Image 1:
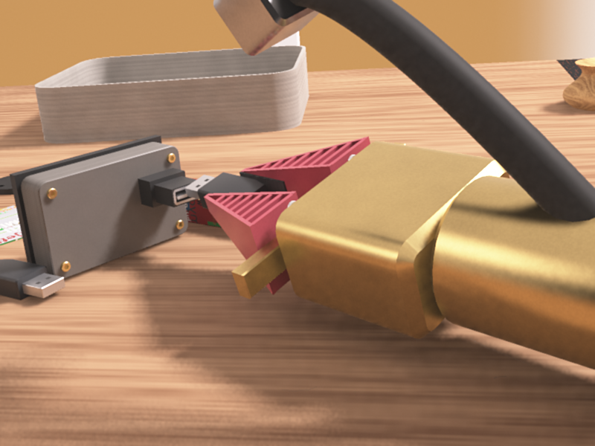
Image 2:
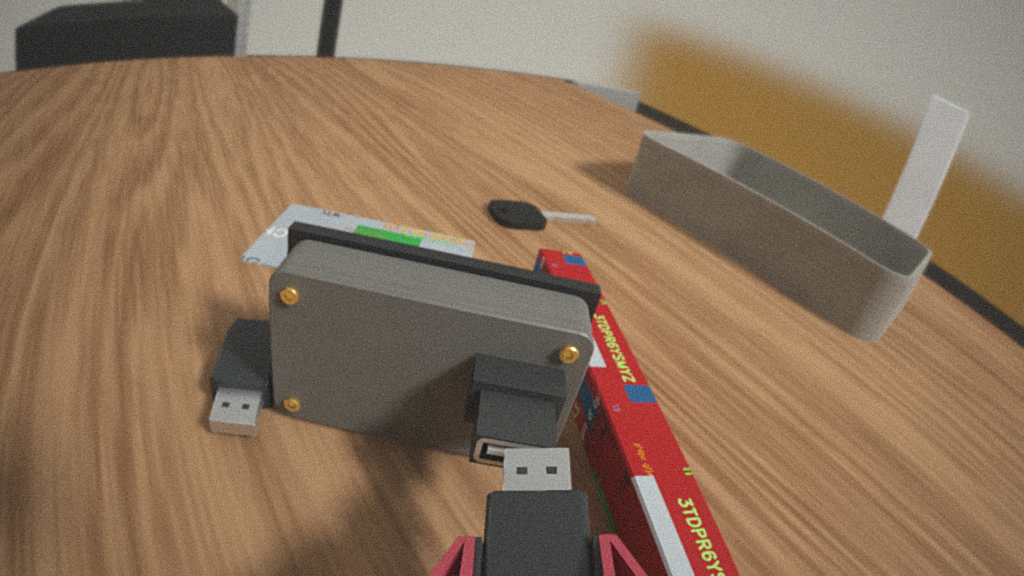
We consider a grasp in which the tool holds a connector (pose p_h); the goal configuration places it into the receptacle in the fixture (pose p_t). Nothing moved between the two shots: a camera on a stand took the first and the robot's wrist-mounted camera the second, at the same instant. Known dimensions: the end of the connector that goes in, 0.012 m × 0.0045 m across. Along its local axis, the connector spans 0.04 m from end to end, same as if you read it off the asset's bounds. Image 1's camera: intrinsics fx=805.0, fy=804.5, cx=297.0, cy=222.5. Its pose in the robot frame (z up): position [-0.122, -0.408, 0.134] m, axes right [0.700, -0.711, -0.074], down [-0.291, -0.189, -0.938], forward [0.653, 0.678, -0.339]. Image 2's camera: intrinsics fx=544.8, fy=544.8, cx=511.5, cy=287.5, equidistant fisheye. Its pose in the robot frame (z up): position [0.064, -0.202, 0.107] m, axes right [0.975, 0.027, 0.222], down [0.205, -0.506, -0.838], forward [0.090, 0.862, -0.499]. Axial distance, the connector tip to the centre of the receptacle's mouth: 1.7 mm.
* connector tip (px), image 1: (195, 185)
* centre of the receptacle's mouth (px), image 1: (187, 193)
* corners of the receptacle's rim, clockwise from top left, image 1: (175, 192), (197, 184), (198, 195), (176, 202)
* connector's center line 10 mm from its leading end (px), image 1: (210, 189)
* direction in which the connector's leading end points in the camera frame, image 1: [-0.71, -0.19, 0.68]
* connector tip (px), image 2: (536, 455)
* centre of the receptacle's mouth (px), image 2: (512, 455)
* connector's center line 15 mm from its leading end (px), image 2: (537, 519)
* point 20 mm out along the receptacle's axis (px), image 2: (509, 541)
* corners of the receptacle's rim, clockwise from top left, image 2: (483, 441), (546, 452), (540, 468), (478, 458)
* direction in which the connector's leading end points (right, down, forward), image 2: [0.03, -0.51, 0.86]
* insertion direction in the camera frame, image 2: [0.03, -0.51, 0.86]
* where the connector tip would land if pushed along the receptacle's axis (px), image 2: (536, 449)
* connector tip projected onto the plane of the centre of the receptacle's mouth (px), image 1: (193, 184)

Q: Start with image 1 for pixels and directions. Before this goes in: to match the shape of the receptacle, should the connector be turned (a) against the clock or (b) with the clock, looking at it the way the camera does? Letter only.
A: b

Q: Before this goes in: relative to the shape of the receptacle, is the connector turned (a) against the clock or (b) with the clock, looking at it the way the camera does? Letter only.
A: a

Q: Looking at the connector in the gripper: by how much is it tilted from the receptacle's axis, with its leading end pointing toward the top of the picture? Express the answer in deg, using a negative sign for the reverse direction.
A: 0

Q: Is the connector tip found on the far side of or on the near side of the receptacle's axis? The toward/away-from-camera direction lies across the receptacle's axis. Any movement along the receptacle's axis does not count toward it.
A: far side

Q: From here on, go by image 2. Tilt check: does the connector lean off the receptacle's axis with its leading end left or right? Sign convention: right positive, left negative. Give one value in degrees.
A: 0
